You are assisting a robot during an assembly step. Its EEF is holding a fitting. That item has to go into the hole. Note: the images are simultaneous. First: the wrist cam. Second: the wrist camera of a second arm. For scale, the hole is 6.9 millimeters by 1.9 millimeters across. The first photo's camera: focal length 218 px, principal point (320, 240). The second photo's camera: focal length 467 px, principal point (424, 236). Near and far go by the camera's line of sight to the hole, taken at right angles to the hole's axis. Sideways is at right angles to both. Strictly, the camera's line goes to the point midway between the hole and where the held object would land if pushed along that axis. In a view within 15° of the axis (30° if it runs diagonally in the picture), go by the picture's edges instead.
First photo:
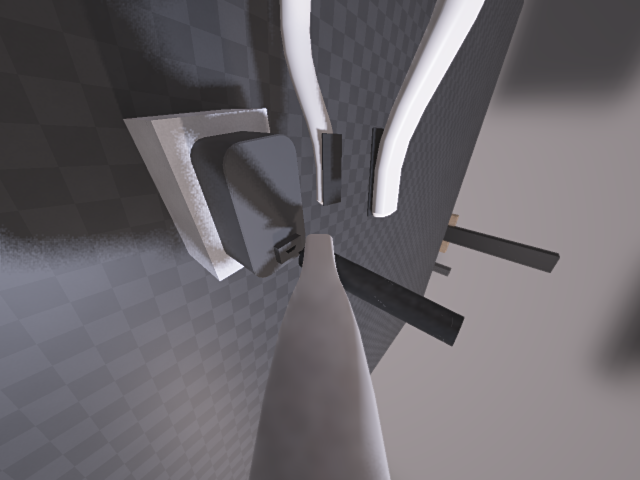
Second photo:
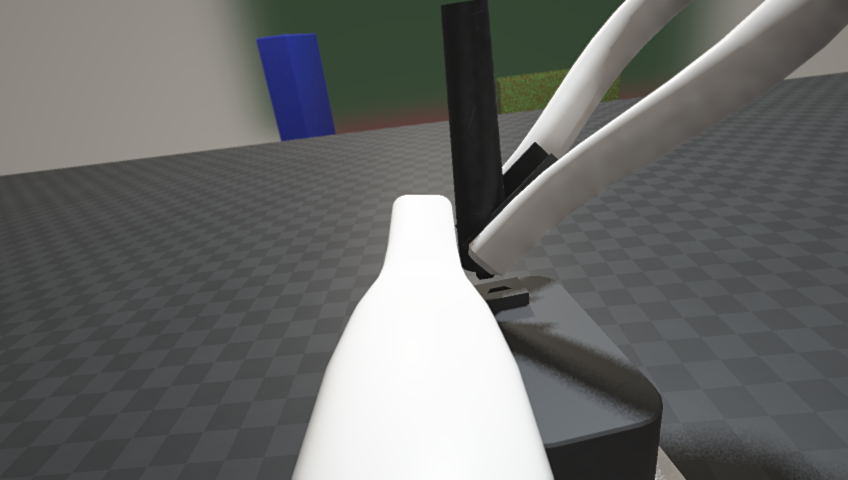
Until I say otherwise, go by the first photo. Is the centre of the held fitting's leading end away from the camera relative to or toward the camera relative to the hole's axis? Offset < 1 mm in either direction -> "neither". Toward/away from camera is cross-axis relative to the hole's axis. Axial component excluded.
away
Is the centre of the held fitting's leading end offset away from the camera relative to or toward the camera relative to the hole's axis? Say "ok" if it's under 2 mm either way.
away
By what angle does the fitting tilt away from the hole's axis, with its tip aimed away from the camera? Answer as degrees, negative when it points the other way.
0
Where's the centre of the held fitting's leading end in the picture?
(300, 251)
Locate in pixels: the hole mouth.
(291, 249)
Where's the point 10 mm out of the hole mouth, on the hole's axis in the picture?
(305, 257)
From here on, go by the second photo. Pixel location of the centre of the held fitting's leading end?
(485, 278)
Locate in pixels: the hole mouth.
(498, 289)
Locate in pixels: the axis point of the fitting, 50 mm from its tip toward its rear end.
(471, 100)
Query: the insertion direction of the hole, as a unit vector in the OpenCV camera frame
[0.12, 0.91, 0.40]
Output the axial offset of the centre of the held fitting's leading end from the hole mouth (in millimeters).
3.6 mm
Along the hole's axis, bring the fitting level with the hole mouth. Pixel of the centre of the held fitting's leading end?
(486, 288)
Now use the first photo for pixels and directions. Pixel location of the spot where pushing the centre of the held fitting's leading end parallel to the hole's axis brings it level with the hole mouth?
(296, 249)
